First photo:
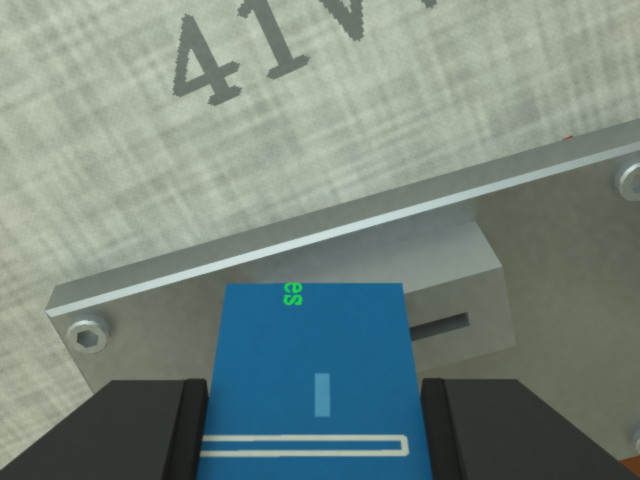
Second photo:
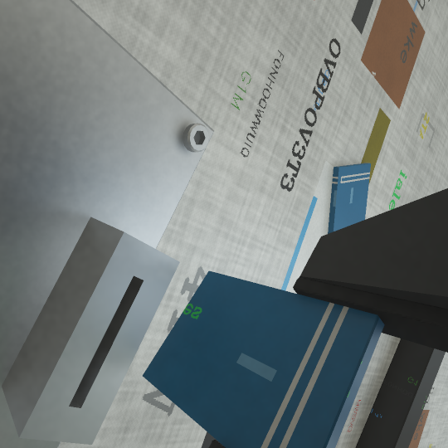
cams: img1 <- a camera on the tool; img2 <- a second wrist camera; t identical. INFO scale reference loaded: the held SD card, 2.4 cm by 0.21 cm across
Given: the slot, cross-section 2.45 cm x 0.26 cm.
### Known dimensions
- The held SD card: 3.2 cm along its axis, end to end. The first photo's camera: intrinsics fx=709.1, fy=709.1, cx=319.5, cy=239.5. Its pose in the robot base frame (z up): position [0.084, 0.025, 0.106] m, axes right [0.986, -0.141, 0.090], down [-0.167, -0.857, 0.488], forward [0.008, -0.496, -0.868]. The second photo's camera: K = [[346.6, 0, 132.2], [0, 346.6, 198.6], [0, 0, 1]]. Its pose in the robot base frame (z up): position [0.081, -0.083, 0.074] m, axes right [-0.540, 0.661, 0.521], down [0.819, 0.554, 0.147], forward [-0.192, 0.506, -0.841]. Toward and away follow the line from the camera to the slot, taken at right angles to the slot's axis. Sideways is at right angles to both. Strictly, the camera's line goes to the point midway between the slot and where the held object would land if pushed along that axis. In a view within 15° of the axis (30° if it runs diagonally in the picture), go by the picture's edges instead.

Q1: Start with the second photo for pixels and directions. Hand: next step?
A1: Swing the held SD card's rear end 5° toward the bottom of the picture and 7° further from the camera, pivoting on its leading end. Twist it 15° anticlockwise, as seen from its rear end. Shift the held SD card 11.0 mm toward the bottom of the picture and 10.8 mm nearer to the camera. Then guide it straight in.
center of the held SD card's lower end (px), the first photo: (314, 288)
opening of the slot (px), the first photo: (388, 340)
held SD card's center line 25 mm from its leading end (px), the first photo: (314, 437)
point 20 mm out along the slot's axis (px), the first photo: (416, 439)
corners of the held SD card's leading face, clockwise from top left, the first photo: (226, 282), (402, 282), (400, 293), (227, 294)
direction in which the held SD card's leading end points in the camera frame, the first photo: [-0.01, -0.60, 0.80]
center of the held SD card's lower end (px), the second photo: (180, 322)
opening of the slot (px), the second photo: (107, 341)
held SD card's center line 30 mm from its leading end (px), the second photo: (330, 399)
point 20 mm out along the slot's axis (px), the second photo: (179, 417)
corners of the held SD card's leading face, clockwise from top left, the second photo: (208, 270), (213, 276), (148, 380), (141, 375)
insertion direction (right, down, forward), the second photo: [-0.52, -0.15, 0.84]
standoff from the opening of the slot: 1.2 mm
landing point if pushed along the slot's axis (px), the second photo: (176, 320)
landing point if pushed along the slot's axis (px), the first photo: (313, 283)

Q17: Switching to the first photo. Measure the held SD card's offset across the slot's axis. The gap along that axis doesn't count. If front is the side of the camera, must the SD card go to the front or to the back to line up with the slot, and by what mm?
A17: To the back, 12.7 mm.

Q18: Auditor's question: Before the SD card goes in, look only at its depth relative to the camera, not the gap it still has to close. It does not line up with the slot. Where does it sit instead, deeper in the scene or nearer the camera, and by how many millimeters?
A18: Nearer the camera, 12.7 mm
